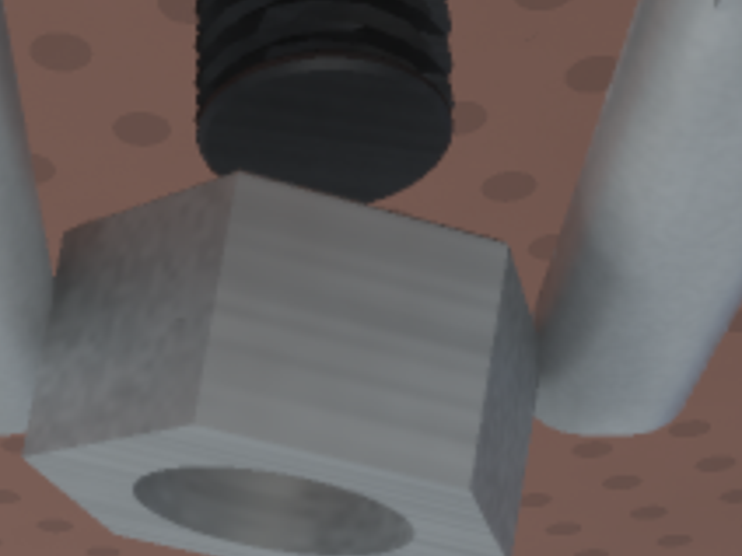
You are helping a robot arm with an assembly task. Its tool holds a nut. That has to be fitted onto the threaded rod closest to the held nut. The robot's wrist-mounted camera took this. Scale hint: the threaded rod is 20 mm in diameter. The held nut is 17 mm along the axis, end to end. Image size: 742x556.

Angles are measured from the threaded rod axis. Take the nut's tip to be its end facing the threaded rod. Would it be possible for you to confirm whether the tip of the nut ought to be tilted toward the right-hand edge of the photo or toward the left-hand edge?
It ought to be tilted toward the left-hand edge.
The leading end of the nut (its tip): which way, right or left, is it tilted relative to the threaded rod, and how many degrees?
Right, 10°
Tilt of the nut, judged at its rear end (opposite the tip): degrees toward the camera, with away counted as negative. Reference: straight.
-6°
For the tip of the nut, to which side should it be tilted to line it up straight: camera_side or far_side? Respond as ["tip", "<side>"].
["tip", "far_side"]
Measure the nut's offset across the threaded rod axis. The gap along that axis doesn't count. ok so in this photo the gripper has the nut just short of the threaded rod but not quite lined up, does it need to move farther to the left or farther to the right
farther to the right
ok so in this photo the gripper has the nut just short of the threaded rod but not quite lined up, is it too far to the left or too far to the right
too far to the left
